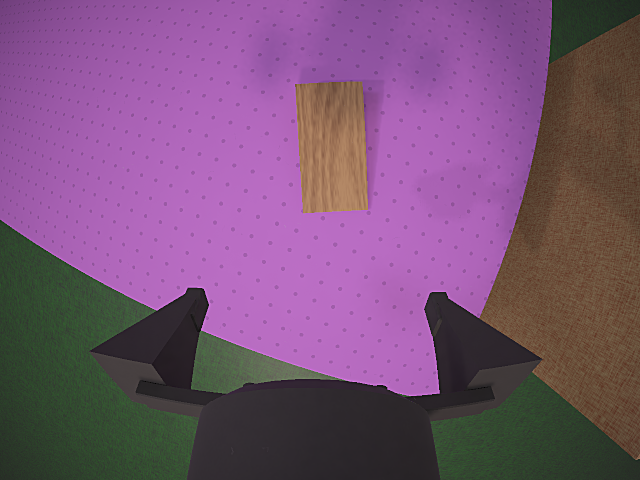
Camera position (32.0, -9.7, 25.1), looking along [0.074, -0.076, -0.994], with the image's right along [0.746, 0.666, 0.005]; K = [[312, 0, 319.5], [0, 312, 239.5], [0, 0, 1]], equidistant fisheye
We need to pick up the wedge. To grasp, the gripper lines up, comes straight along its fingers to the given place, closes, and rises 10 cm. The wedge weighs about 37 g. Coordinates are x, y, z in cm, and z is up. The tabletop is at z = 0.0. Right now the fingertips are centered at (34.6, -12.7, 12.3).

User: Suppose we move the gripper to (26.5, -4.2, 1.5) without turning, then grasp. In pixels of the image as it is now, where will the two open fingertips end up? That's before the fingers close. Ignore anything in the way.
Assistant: (250, 109) and (376, 110)

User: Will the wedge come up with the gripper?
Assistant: Yes.
